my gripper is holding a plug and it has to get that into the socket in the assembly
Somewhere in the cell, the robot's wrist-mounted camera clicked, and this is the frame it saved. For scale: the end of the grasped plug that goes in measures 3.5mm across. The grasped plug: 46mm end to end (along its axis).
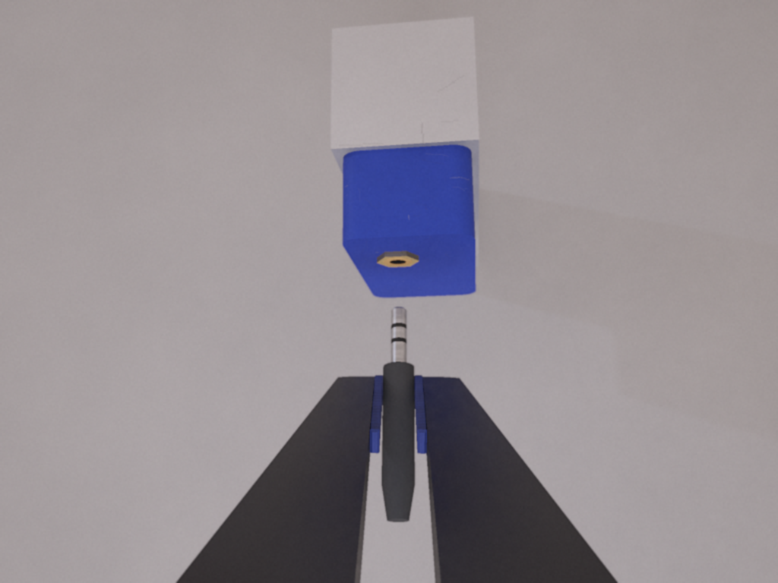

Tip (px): x=399, y=308

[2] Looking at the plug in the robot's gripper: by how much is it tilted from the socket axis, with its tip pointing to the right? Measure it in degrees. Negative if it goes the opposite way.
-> 1
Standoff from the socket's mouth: 11 mm
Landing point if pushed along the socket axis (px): x=398, y=261
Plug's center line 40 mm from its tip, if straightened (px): x=401, y=492

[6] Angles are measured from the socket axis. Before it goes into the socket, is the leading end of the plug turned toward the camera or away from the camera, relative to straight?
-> away

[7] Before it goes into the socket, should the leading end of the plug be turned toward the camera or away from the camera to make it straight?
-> toward
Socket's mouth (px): x=397, y=261
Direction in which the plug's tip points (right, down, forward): [0.01, -0.89, 0.45]
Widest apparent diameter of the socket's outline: 17 px
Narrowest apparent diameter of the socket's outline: 5 px
